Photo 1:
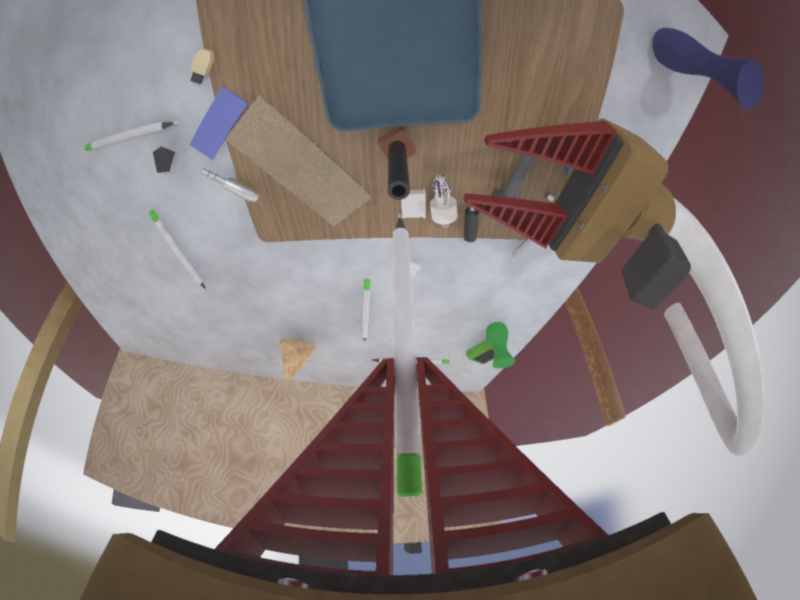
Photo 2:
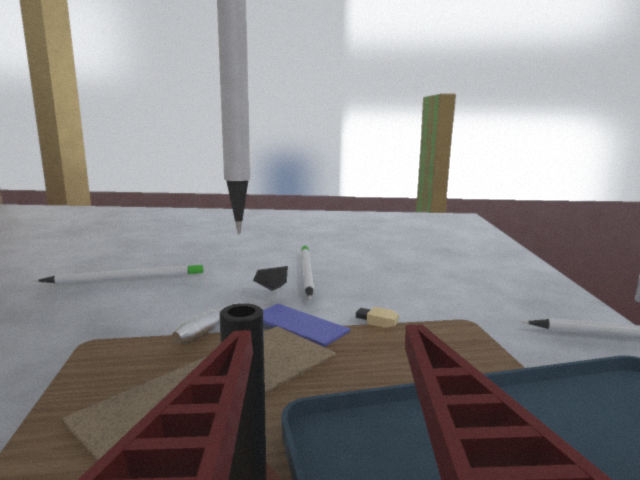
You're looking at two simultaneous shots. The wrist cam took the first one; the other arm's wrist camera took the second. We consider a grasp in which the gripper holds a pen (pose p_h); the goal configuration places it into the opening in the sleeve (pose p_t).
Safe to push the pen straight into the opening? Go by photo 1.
Yes. It's lined up and straight, so guide it straight in.
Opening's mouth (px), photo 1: (398, 191)
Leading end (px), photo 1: (399, 214)
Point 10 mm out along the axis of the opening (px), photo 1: (399, 199)
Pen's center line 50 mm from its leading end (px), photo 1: (402, 278)
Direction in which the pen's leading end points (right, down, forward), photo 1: [-0.02, -0.78, 0.63]
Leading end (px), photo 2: (239, 234)
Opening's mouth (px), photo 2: (241, 311)
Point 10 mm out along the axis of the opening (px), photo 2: (240, 283)
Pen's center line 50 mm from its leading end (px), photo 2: (233, 68)
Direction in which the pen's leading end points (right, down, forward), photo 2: [-0.01, 0.97, 0.26]
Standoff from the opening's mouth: 26.7 mm
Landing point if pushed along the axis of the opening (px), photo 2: (241, 311)
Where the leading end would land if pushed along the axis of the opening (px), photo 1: (398, 190)
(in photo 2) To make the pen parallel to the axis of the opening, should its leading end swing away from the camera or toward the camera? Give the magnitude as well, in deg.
0 deg
